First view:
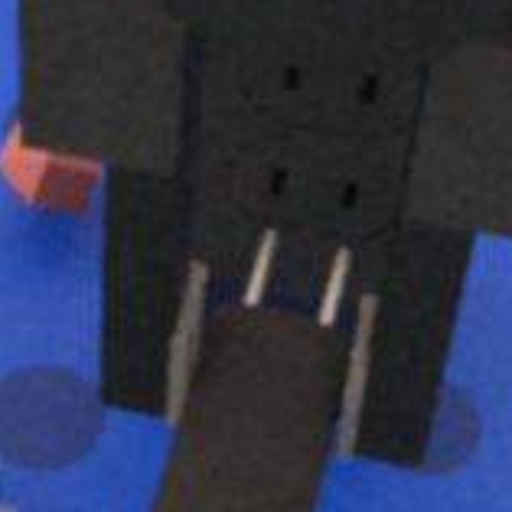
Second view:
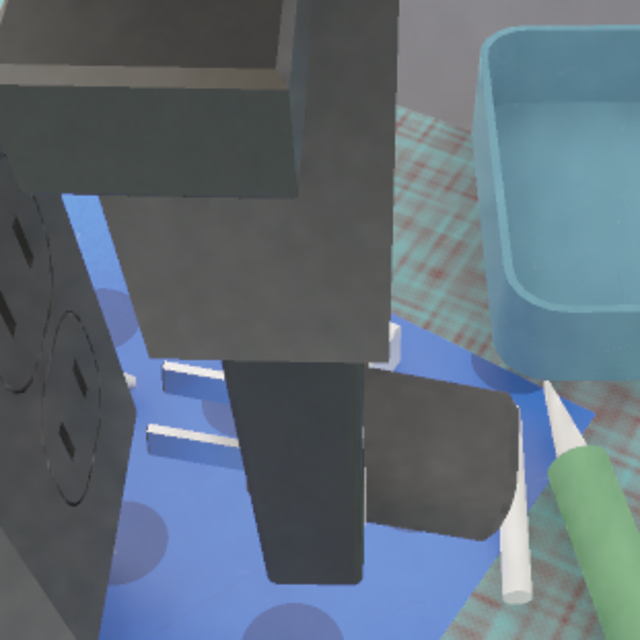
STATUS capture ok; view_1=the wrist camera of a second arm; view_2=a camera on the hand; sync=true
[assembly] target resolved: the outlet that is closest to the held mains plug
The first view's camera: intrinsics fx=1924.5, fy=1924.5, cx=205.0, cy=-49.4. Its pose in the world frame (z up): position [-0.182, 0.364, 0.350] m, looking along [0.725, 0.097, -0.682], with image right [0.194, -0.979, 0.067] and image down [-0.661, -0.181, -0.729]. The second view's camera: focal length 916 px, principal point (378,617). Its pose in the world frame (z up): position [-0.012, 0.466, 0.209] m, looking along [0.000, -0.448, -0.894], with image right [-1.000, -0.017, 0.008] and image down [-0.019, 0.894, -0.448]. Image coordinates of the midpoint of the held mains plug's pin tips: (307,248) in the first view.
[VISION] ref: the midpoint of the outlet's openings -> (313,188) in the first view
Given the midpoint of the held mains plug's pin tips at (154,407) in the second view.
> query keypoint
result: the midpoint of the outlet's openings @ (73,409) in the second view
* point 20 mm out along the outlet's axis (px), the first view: (295,278)
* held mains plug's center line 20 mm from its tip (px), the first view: (278,351)
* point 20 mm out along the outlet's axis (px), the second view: (197,412)
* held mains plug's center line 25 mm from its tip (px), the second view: (307,434)
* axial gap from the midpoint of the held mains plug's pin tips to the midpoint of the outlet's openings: 1.3 cm
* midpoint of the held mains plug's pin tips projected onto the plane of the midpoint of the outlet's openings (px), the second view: (75,406)
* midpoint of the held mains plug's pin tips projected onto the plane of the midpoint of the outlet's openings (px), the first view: (318,190)
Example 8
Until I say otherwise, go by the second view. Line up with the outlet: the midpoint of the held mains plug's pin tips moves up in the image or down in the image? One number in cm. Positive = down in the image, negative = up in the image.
0.1
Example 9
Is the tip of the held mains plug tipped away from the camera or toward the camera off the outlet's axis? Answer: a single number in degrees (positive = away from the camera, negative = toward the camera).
-5
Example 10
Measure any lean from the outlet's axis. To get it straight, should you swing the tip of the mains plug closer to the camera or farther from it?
farther
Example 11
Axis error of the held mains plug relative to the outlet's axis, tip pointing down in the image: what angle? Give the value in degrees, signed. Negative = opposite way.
-9
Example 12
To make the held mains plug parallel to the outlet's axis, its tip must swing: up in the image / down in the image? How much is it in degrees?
down, 9°
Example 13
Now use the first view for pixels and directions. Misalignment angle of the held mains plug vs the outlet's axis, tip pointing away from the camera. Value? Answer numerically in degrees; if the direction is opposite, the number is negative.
-9
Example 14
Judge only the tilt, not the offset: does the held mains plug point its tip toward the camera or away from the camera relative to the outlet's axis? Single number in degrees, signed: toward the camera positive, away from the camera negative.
9
